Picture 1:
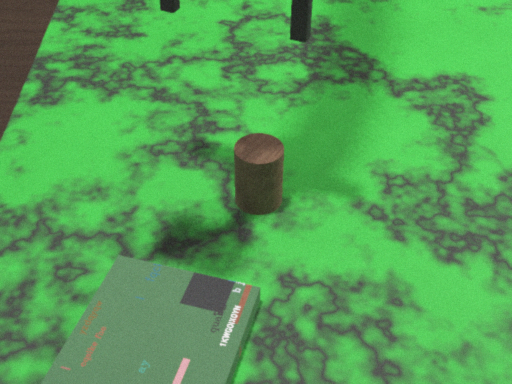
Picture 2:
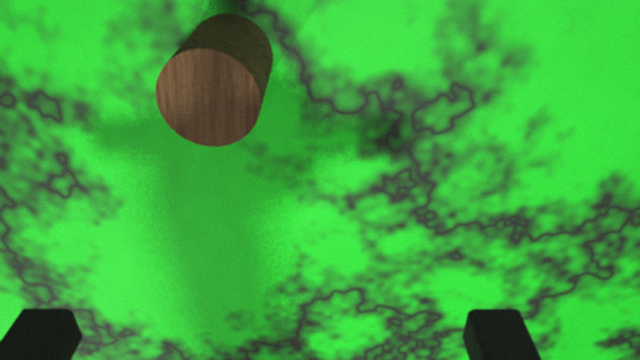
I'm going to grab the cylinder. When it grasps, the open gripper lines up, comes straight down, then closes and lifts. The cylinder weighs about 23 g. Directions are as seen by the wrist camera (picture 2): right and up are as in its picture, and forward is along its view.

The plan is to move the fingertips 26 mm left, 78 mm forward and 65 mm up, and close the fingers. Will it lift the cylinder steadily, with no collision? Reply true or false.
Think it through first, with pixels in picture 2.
Open fingertips: (115, 81) and (328, 81)
Their height above the table: 20 mm
Way in: clear.
The fingers overlap it by 25 mm from their tips.
Width at the pads: 32 mm
Once gripped, the pads press on it head-on.
Weight: about 23 g
Center of mass: (221, 75), 3 mm horizontally from the middle of where it's gripped
The pads can hold that.
Answer: true

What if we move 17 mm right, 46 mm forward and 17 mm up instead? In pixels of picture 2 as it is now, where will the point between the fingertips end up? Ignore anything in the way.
(343, 221)
